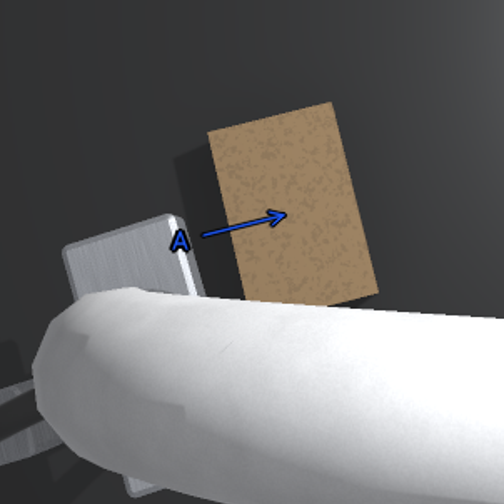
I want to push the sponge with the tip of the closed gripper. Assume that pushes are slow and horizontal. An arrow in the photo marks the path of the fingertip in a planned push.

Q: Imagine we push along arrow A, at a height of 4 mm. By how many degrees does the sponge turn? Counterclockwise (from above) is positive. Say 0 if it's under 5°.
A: 0
